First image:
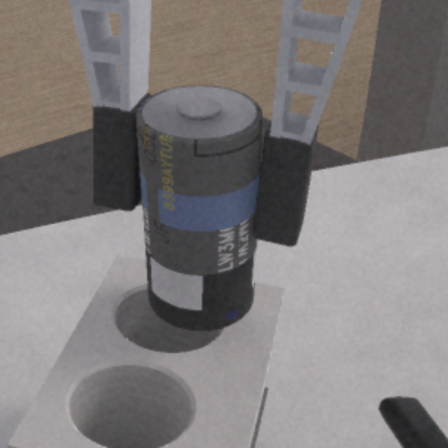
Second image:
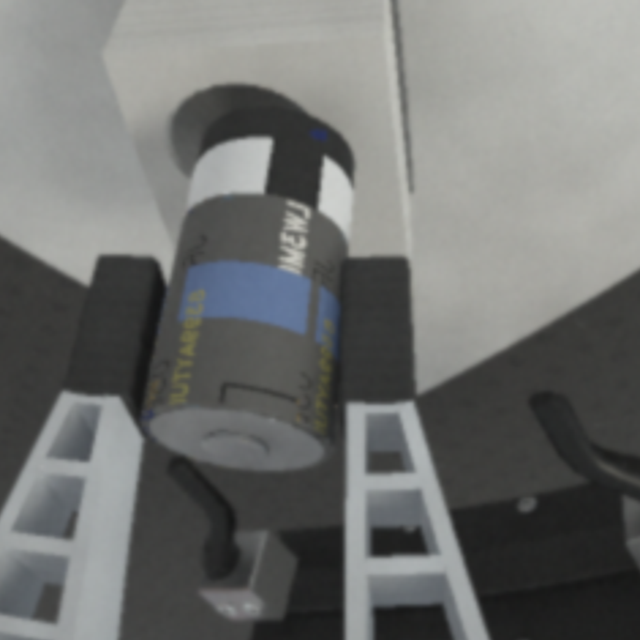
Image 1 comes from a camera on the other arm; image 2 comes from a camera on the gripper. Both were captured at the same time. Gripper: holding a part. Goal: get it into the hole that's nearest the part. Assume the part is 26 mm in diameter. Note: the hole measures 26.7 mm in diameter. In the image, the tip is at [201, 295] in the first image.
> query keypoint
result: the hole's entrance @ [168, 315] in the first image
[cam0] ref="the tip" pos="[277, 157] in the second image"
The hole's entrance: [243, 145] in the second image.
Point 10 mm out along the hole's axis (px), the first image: [171, 282]
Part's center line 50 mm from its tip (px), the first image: [199, 110]
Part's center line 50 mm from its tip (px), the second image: [235, 442]
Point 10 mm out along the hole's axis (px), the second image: [236, 186]
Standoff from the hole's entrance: 6.1 mm
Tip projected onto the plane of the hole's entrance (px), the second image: [280, 132]
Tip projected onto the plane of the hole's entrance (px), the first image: [198, 315]

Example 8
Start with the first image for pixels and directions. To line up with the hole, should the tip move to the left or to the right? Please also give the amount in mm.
Left, 7.5 mm

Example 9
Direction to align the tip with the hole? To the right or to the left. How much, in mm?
Left, 7.5 mm

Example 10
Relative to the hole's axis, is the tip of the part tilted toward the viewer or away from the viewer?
Away

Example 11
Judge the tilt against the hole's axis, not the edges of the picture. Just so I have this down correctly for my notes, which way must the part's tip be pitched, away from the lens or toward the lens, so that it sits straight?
Toward

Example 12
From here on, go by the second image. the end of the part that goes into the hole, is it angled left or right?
right

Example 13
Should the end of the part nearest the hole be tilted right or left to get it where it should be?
left
